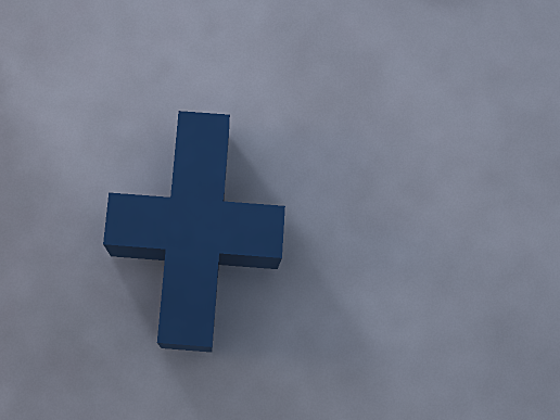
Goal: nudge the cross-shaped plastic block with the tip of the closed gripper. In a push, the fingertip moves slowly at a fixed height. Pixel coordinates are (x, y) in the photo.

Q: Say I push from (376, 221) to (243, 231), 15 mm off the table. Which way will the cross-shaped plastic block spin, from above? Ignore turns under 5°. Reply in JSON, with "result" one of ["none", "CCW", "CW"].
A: {"result": "none"}
